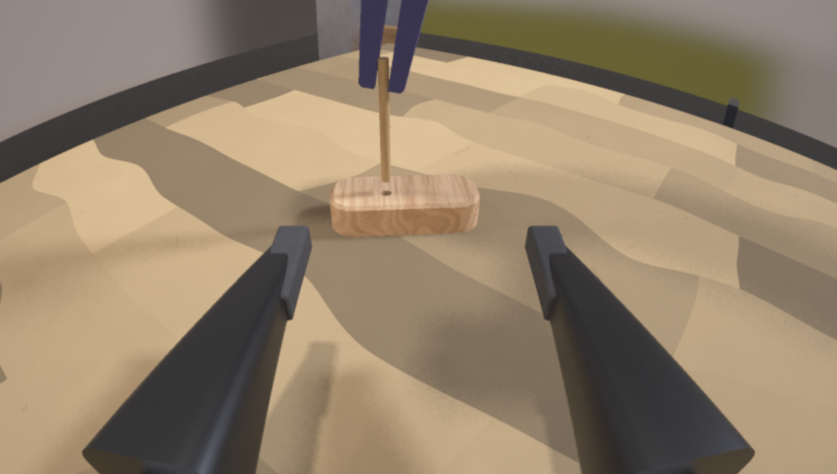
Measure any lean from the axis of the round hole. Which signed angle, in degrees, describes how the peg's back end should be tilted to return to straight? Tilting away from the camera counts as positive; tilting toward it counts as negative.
+3.0°
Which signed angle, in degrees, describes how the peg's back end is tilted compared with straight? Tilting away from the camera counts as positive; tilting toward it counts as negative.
-3.0°
